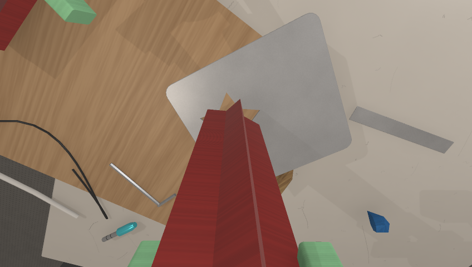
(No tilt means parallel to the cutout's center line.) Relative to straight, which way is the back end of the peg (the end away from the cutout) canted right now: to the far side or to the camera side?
Far side
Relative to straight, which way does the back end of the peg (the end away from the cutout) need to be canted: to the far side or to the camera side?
Camera side
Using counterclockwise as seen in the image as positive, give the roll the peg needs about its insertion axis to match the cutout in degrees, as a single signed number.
25.7
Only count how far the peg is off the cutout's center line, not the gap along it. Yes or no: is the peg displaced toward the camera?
Yes
